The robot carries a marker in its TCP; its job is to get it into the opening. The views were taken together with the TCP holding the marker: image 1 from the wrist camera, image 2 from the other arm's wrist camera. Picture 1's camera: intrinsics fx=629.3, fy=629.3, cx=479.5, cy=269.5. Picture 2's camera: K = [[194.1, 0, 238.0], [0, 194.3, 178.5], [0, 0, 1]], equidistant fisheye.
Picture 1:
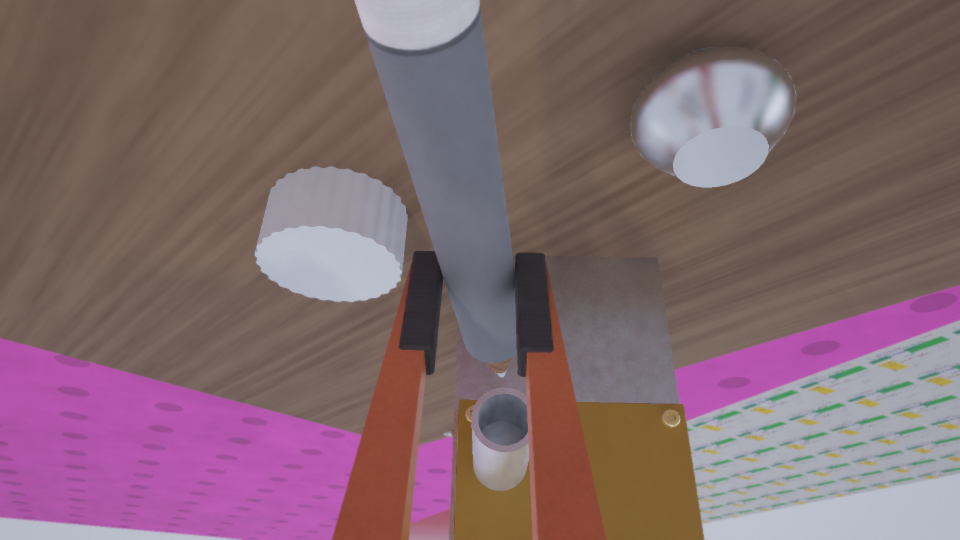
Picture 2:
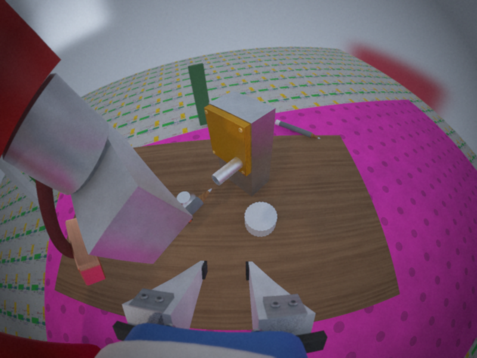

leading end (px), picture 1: (502, 374)
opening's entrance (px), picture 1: (504, 419)
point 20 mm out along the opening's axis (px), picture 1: (507, 392)
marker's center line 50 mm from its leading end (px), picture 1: (479, 275)
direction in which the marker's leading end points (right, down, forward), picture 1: [0.11, 0.52, 0.85]
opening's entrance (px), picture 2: (215, 180)
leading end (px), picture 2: (211, 188)
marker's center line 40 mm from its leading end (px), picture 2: (191, 209)
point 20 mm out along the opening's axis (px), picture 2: (204, 189)
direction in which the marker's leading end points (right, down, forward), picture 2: [0.61, -0.64, 0.46]
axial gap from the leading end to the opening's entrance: 10.0 mm
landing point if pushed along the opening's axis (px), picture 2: (216, 184)
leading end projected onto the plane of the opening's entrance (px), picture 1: (500, 389)
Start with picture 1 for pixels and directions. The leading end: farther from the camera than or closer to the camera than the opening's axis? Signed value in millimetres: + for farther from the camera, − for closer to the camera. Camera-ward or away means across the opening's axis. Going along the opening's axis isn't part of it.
8.2
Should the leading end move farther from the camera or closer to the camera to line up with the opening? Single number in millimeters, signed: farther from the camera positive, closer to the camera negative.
-8.2
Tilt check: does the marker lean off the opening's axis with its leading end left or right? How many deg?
right, 6 deg
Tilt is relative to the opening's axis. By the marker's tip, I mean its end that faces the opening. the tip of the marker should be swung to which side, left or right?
left
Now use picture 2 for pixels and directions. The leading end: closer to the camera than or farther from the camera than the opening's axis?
farther
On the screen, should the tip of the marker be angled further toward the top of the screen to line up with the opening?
No
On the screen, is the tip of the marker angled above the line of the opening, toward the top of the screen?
Yes
